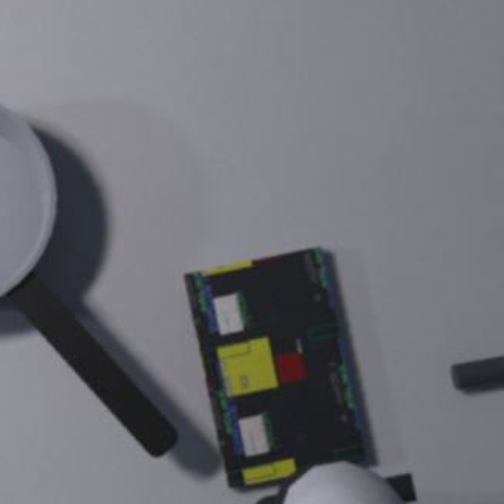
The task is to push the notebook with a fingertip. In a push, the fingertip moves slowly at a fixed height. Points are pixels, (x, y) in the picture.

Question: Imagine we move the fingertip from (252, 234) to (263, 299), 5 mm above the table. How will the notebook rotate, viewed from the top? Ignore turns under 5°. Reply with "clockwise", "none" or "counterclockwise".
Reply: none
